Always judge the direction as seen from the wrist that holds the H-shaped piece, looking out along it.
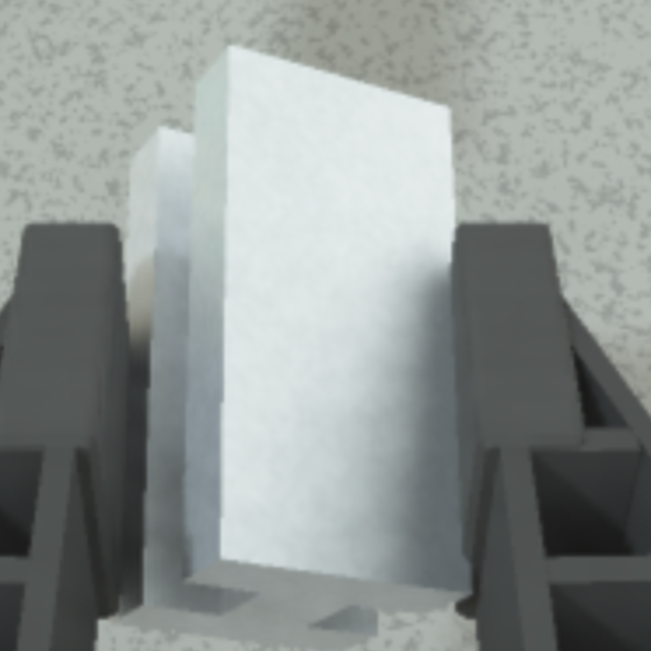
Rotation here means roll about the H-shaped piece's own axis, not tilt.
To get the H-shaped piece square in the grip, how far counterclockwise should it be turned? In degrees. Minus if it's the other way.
+27
